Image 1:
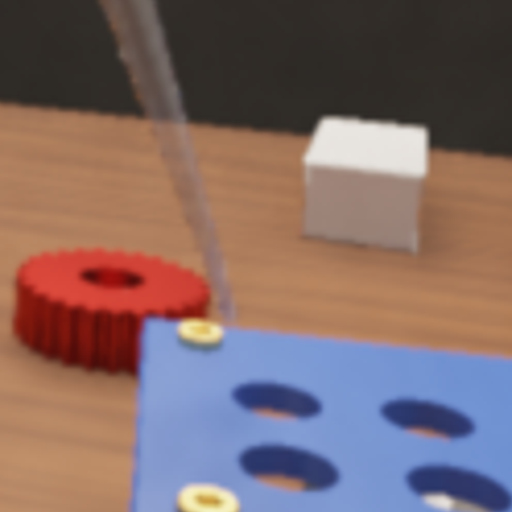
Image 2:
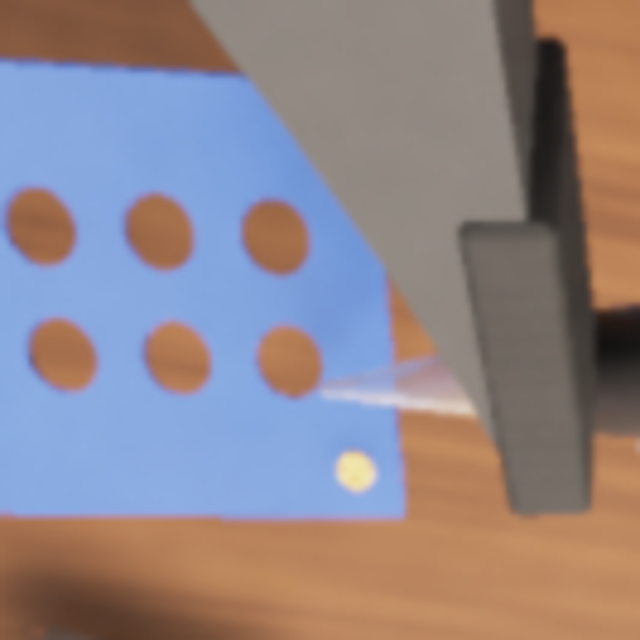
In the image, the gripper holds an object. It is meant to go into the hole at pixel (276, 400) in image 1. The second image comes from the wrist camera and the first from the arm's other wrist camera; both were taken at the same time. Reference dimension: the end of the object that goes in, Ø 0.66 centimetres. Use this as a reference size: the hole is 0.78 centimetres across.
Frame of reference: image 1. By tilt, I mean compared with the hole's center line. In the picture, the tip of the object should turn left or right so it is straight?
left
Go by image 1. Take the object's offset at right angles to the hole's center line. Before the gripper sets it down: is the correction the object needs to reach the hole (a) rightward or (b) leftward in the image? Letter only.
a
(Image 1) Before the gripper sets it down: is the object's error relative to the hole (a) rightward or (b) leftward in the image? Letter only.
b
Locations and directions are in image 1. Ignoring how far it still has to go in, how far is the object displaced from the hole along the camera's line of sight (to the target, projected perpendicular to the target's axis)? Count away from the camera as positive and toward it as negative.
+2.2 mm
